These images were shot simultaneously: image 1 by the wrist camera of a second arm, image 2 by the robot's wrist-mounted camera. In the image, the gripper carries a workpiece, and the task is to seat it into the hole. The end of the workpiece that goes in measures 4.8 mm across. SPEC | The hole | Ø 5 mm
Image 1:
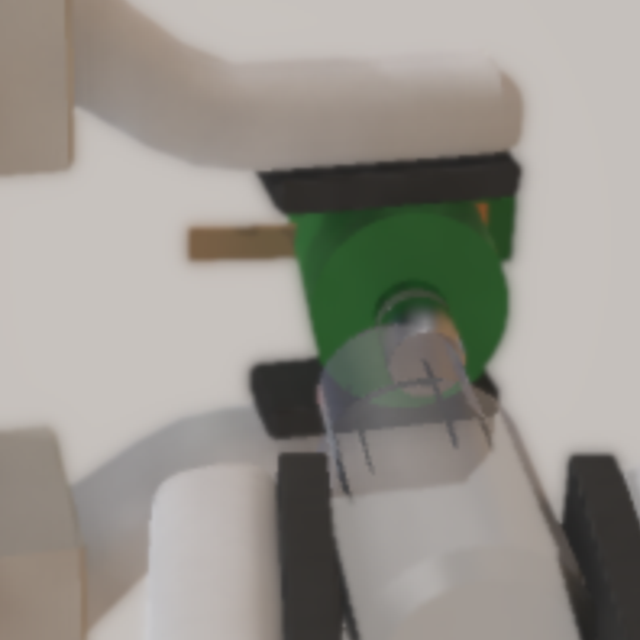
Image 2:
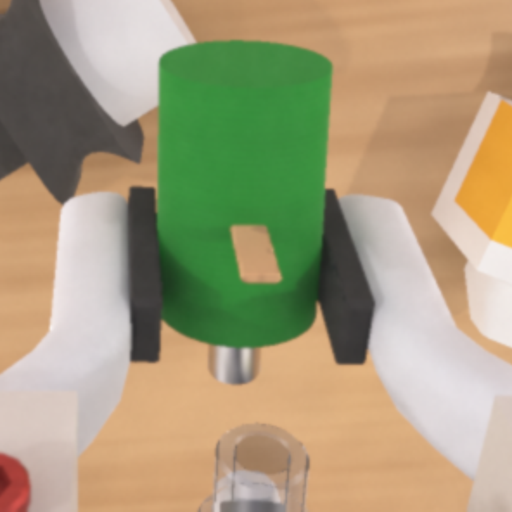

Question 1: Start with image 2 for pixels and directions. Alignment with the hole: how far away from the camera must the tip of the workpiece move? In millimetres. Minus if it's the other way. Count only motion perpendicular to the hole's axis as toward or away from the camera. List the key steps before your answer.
Image 2: tip at [233, 369], hole at [262, 452]
Image 1: tip at [427, 364], hole at [390, 384]
Let g be the gap along the axis, d the offset away from image 2's camera, and s the offset to the right in image 2
s ≈ -3.1 mm
In image 2 it looks 6.6 mm out along the axis: 0.76 g + 0.65 d + 0.01 s = 6.6
In image 1 it looks 2.5 mm across the axis (right is positive): 0.99 d + 0.15 s = 2.5
Solving: g = 6.2 mm, d = 3.0 mm
Answer: -3.0
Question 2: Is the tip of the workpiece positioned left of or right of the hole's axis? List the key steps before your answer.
Tip at [233, 369], hole at [262, 452]
Gap along the axis ≈ 6.2 mm
Pushed straight in, it lands at [230, 425]
Its miss has a component of 34.0 px left
Scale that way ≈ 11.09 px/mm
Offset = 34.0 / 11.09 = 3.1 mm
Answer: Left
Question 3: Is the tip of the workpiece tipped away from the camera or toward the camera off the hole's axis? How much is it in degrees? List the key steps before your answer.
Tip at [233, 369]
20 mm back along its center line: [241, 166]
If it were straight, that would be at [245, 170]
The difference has a component of 2.9 px away from the camera
At about 5.06 px/mm, that's 2.9 / 5.06 = 0.6 mm
Its rear end leans asin(0.6 / 20) = 2° that way, so its tip points toward the camera
Answer: 2° toward
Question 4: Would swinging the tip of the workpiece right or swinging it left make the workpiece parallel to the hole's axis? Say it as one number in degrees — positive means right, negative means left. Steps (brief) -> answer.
Tip at [233, 369]
20 mm back along its center line: [241, 166]
If it were straight, that would be at [245, 170]
The difference has a component of 4.8 px left
At about 11.91 px/mm, that's 4.8 / 11.91 = 0.4 mm
Its rear end leans asin(0.4 / 20) = 1° that way, so its tip points right
Answer: -1
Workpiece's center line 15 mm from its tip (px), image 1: [392, 254]
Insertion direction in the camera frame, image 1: [0.09, 0.45, -0.89]
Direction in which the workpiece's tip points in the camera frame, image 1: [0.06, 0.44, -0.90]
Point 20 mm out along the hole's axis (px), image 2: [276, 256]
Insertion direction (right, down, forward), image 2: [-0.01, 0.95, 0.32]
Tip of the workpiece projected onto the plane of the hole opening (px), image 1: [447, 419]
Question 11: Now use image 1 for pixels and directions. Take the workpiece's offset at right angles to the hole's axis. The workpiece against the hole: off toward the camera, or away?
away
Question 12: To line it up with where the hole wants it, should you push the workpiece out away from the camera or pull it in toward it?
Pull in
